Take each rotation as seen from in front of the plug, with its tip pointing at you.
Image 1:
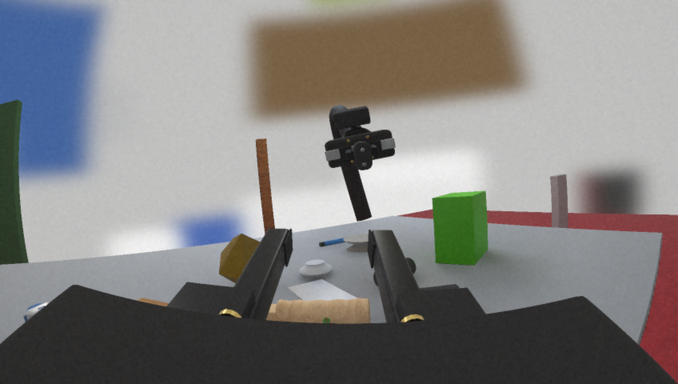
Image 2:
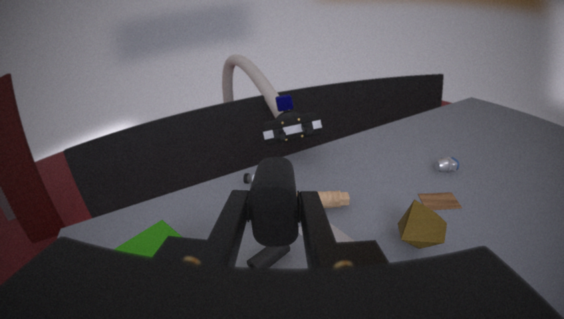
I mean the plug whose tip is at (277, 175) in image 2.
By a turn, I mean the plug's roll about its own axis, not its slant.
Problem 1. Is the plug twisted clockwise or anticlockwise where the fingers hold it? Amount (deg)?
Clockwise, 5°
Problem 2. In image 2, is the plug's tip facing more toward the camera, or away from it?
Away
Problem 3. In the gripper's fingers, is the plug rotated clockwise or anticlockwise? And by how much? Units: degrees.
Clockwise, 5°
